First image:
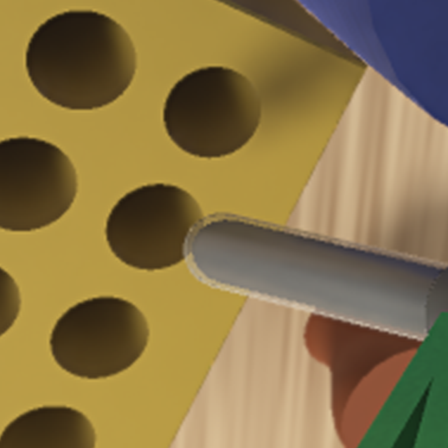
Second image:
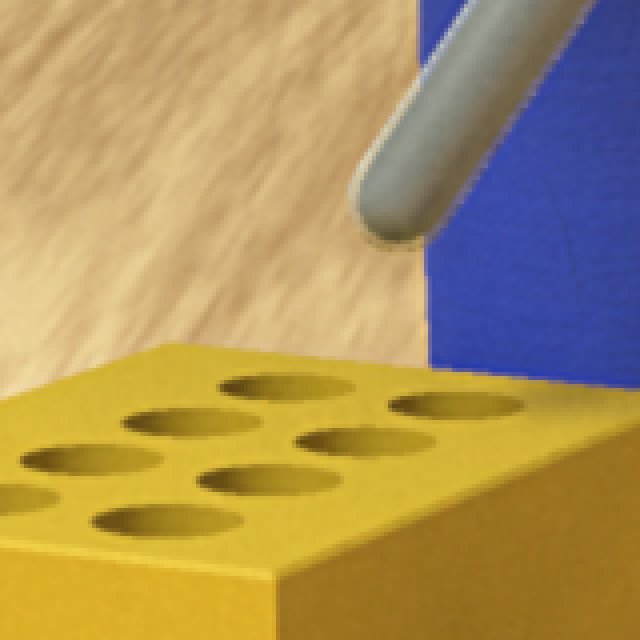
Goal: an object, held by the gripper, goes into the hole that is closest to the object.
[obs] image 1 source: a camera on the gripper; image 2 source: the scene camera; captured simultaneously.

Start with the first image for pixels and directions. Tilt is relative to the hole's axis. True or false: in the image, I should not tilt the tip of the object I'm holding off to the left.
True
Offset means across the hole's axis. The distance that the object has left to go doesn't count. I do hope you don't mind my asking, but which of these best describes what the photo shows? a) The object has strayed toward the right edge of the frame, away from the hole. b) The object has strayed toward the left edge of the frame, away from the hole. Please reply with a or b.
a
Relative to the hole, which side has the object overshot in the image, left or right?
Right
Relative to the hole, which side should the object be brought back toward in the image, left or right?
Left
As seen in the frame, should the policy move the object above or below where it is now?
Below
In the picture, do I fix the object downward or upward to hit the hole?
Fix it downward in the picture.
